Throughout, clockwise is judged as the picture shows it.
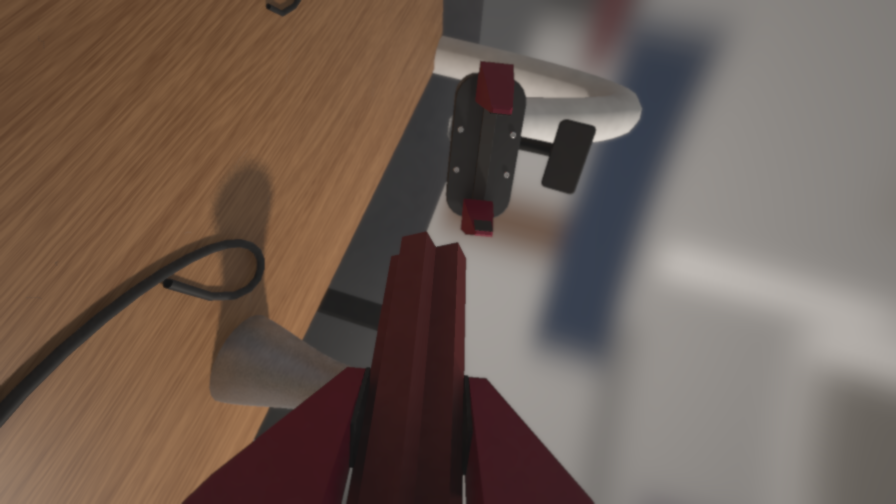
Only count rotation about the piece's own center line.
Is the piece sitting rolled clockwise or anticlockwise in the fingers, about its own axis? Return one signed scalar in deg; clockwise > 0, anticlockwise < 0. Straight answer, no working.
-26
